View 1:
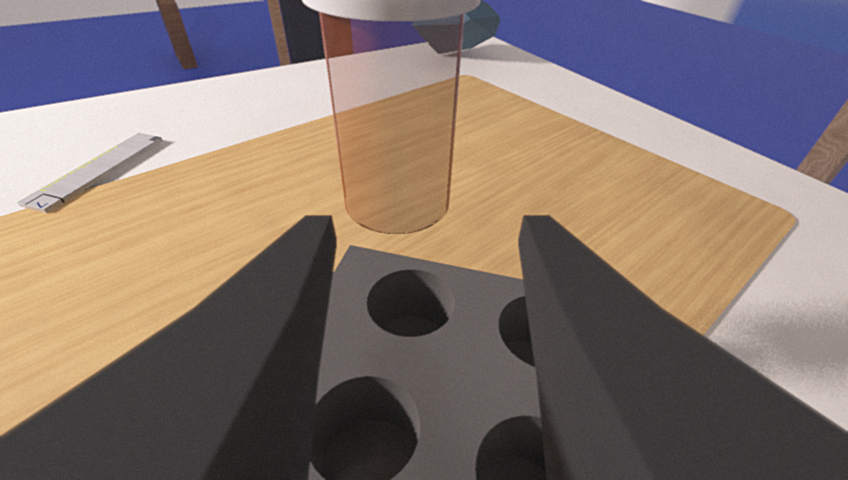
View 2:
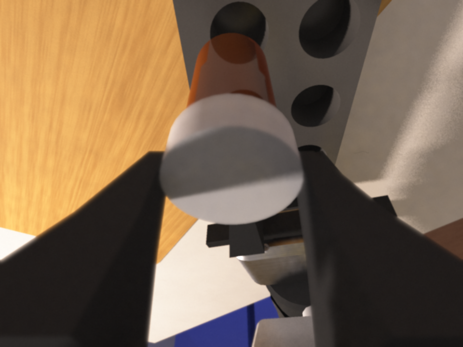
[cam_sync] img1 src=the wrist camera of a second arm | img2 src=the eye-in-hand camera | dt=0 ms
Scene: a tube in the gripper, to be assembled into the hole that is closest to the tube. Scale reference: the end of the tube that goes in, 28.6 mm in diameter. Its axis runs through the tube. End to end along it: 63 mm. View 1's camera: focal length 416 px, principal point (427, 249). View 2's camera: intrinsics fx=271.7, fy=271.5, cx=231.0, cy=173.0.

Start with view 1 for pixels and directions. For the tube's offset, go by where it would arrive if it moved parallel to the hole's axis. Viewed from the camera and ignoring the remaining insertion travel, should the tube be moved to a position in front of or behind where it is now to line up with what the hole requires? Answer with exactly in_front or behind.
in_front

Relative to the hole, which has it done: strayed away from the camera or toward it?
away

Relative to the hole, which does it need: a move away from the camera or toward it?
toward

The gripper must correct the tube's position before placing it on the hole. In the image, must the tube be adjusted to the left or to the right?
To the right
